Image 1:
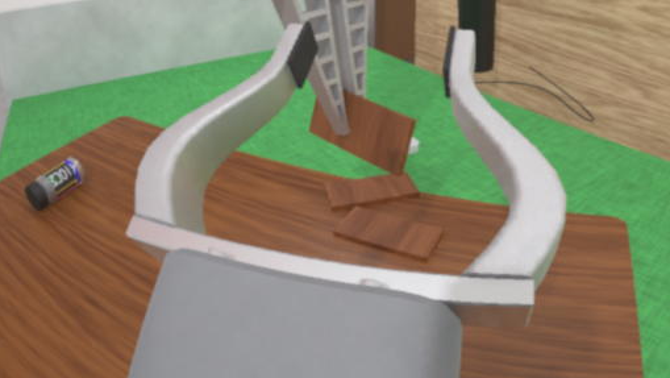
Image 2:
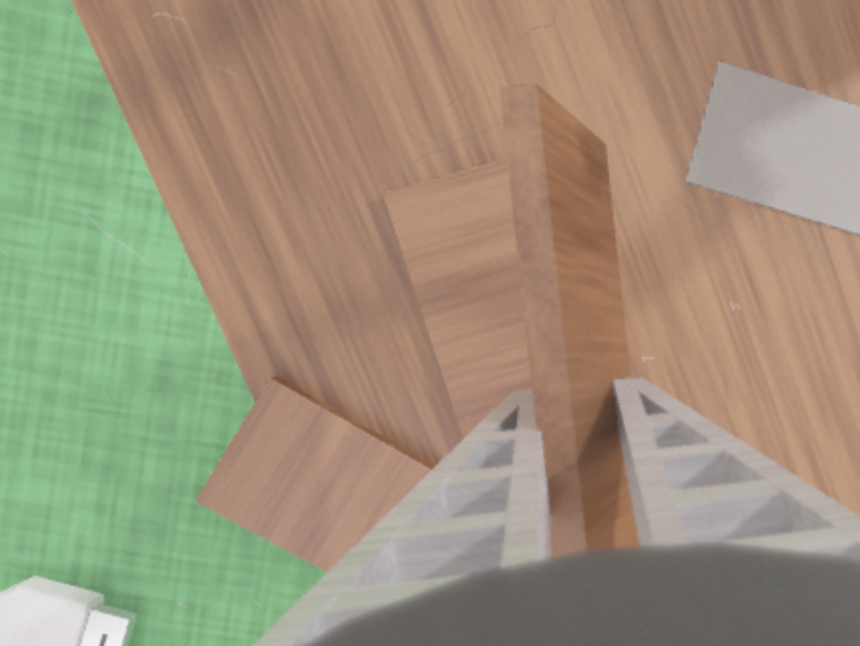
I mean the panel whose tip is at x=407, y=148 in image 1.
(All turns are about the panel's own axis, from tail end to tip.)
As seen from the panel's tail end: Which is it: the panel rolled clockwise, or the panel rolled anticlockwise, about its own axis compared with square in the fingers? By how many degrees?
17 degrees anticlockwise

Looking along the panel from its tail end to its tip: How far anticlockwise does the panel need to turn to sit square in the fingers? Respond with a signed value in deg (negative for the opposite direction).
-17

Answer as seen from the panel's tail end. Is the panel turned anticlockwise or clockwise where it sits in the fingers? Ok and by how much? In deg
17 degrees anticlockwise

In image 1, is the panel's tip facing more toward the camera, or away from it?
toward

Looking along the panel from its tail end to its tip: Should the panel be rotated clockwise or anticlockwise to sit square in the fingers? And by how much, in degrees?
17 degrees clockwise
